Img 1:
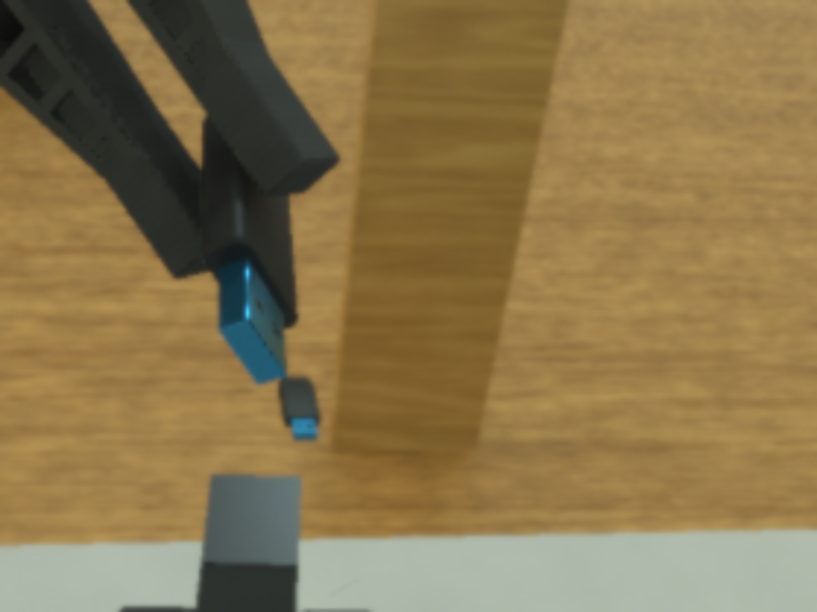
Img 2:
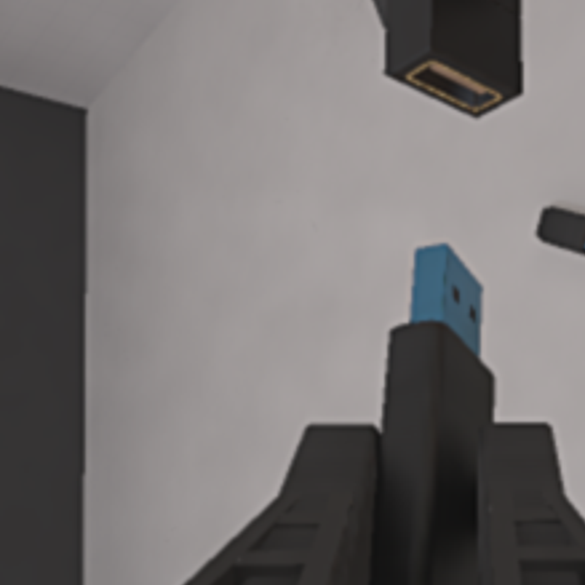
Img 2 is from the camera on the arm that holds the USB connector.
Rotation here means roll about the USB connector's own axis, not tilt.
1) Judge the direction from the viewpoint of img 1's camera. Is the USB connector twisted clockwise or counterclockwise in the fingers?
Clockwise
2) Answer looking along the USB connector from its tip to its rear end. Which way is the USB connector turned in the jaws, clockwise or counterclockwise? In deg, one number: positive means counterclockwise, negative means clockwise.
-22
